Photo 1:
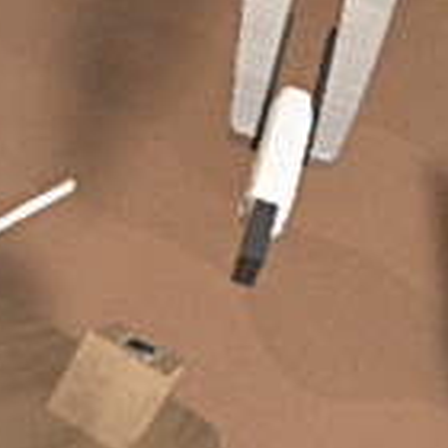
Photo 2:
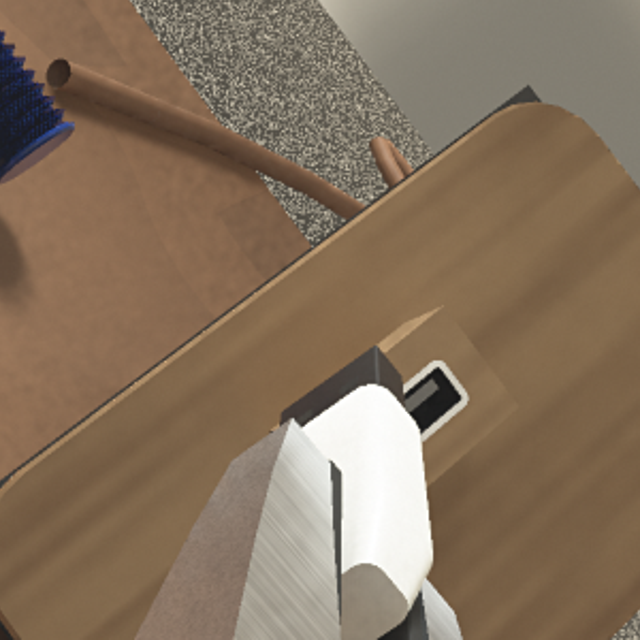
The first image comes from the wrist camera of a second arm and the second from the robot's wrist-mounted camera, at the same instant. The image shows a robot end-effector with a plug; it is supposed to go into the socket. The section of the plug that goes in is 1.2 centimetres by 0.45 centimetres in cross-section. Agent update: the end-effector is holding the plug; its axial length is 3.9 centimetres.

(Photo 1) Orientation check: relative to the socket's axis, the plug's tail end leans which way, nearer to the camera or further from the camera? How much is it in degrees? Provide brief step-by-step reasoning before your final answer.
If it were straight, the plug would be seen about 87° from end-on
It's seen about 118° from end-on
Its tail end leans 118 - 87 = 31° further from the camera, so its tip points nearer to the camera
=> Further, 31 degrees
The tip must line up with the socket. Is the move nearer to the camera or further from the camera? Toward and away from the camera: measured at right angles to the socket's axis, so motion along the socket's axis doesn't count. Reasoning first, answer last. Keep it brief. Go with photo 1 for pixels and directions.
Photo 1: tip at (246,271), socket at (141,346)
Photo 2: tip at (341,394), socket at (411,414)
Let g be the gap along the axis, d the offset away from photo 1's camera, and s the offset to the right in photo 1
s ≈ 9.5 mm
In photo 1 it looks 21.2 mm out along the axis: 0.98 g + 0.18 d - 0.01 s = 21.2
In photo 2 it looks -6.3 mm out along the axis: 0.32 g - 0.83 d - 0.46 s = -6.3
Solving: g = 19.9 mm, d = 10.0 mm
=> Nearer
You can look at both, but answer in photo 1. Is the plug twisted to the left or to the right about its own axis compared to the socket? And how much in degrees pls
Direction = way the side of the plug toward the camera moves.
Right, 3 degrees
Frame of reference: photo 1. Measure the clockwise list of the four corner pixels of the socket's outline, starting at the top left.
(122,342), (135,336), (158,350), (146,357)
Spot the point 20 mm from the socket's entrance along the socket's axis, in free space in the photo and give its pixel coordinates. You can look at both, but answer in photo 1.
(198,245)
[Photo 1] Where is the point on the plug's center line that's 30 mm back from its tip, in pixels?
(282,140)
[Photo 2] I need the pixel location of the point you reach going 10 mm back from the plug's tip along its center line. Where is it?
(340,439)
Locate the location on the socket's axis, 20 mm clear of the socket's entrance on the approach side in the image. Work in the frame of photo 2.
(473,399)
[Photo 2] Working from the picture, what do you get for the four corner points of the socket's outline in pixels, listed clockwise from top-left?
(358,430), (438,365), (463,398), (384,465)
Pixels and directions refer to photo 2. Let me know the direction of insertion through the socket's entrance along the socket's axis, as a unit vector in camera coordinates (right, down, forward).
[-0.27, 0.27, 0.92]
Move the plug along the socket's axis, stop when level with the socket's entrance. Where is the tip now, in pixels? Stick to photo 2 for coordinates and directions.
(294,410)
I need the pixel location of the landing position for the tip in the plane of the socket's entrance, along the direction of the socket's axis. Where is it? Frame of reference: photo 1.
(192,365)
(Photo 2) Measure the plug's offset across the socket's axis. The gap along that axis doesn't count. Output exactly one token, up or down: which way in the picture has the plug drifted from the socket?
up
